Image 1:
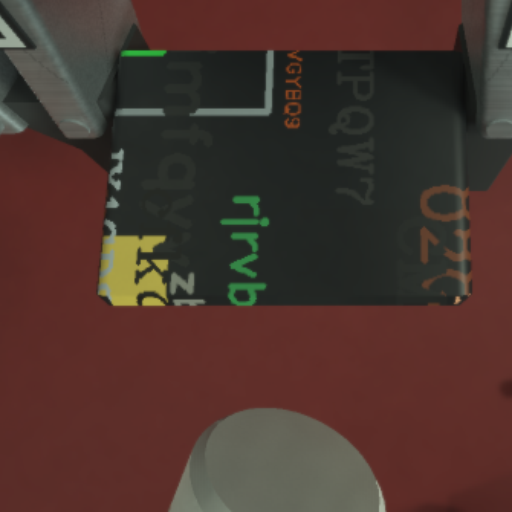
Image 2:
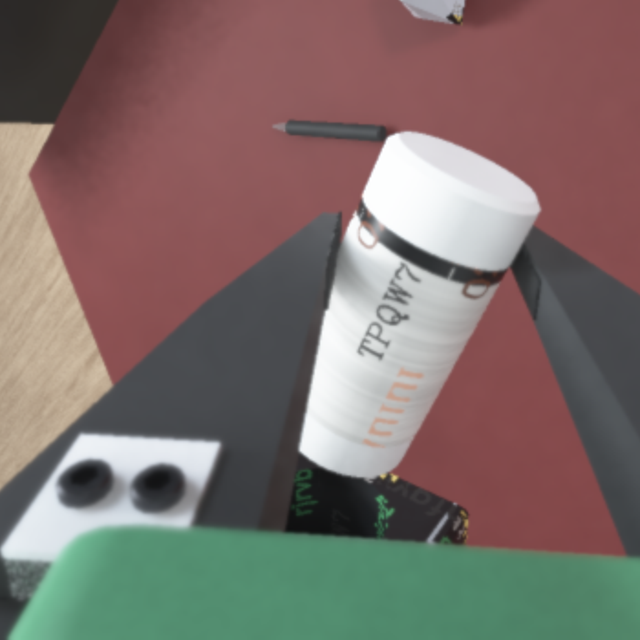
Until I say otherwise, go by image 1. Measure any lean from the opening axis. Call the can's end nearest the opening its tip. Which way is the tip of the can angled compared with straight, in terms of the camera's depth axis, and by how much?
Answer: Toward the camera, 9°
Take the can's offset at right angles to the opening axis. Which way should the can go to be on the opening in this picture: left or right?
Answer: right
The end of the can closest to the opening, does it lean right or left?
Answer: It leans right.
